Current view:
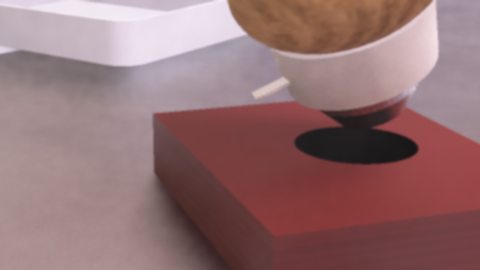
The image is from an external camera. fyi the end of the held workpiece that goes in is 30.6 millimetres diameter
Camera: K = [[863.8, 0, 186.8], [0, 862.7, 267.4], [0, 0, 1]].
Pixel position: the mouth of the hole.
(355, 144)
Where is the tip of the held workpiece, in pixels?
(370, 108)
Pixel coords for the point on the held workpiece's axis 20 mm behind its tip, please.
(355, 45)
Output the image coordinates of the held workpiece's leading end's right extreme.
(406, 101)
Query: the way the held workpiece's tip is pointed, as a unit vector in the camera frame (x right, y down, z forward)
[0.33, 0.73, 0.60]
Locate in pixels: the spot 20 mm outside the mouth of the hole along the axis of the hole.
(361, 74)
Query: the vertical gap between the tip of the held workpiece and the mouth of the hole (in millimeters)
9.6
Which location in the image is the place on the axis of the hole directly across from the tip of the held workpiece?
(358, 111)
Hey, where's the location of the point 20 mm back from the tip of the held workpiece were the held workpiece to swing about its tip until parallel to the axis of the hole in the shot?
(377, 36)
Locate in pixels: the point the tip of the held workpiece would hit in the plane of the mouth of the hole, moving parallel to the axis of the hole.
(367, 141)
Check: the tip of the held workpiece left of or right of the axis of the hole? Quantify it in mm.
3.3 mm right
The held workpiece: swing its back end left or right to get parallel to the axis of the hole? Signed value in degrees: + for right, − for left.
16.0
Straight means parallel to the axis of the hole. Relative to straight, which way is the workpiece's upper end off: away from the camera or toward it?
Its upper end is off toward the camera.
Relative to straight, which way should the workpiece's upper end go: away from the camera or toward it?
Its upper end should go away from the camera.
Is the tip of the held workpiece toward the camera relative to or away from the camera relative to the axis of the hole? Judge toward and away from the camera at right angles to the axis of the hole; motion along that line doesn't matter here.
Away
